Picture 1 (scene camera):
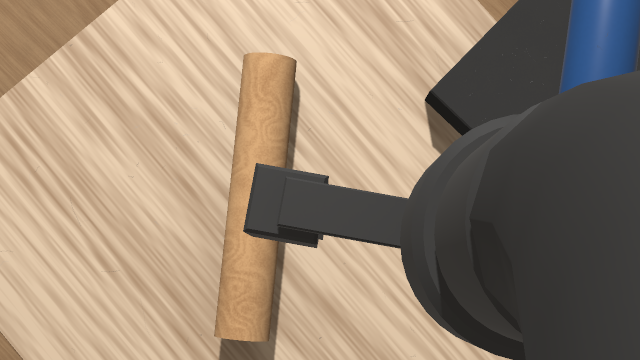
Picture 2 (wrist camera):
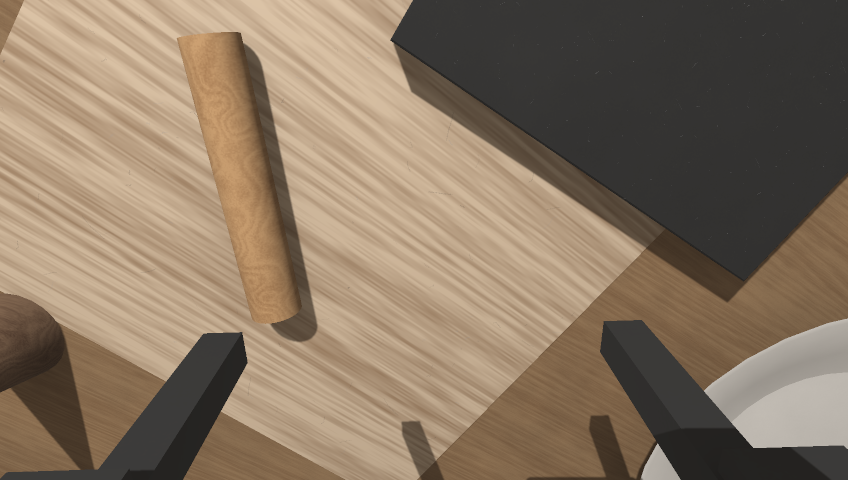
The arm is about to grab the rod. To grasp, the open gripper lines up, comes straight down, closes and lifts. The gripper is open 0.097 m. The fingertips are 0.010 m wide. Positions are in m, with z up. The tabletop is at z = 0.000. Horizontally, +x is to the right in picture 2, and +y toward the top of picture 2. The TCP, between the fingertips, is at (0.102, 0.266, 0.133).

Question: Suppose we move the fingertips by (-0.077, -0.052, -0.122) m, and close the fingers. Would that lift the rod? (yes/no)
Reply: yes

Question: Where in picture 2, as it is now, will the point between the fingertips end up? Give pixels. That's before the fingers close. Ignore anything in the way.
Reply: (278, 301)

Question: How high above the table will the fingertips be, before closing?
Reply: 0.011 m

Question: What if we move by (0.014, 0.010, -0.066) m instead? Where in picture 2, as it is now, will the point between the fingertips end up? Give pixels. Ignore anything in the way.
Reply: (455, 226)
